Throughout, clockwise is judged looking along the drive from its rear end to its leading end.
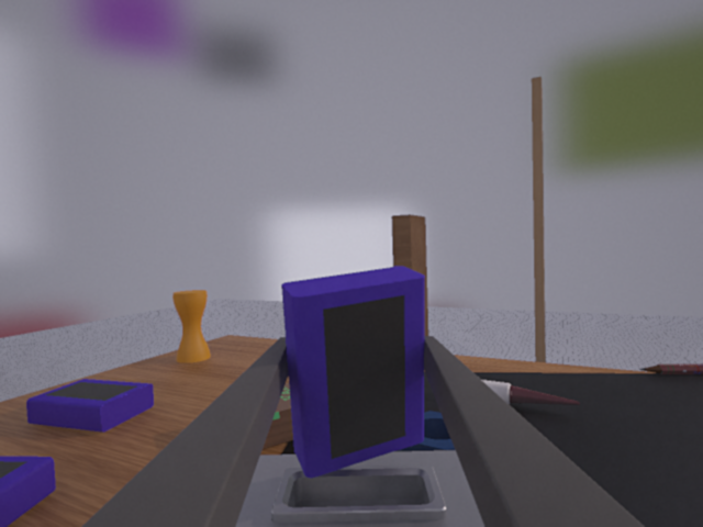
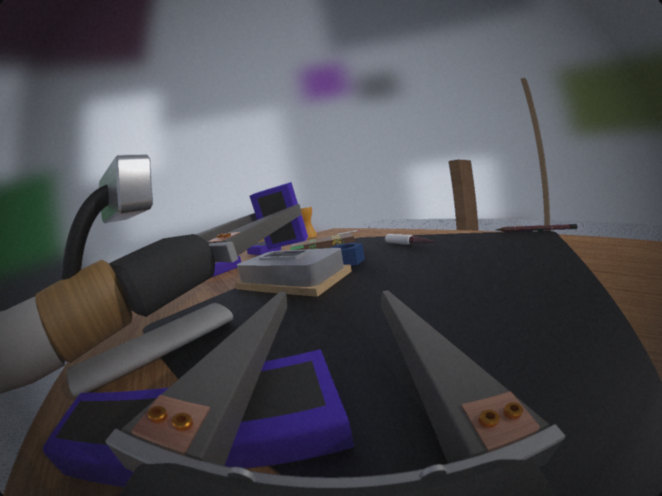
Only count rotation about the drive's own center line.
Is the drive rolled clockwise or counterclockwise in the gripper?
counterclockwise
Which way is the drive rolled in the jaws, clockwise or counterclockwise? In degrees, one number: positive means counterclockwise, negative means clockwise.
23
